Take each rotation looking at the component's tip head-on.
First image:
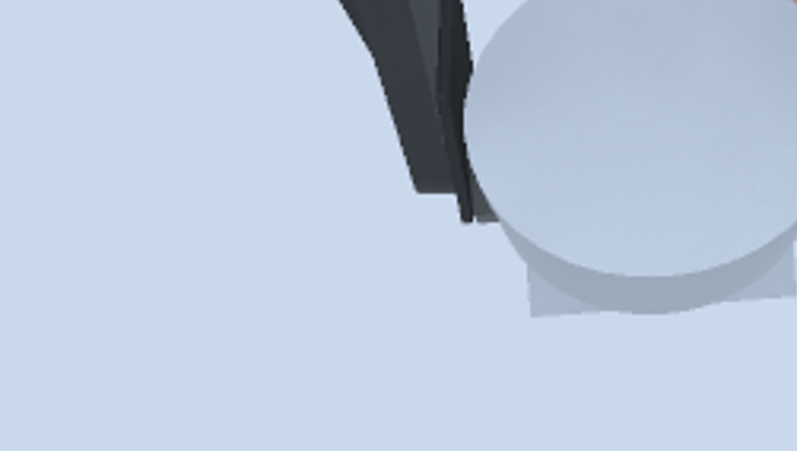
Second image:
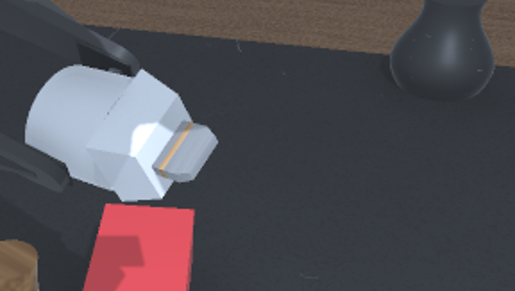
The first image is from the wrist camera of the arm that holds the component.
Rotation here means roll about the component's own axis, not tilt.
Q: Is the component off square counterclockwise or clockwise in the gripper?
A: clockwise
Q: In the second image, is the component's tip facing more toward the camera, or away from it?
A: toward
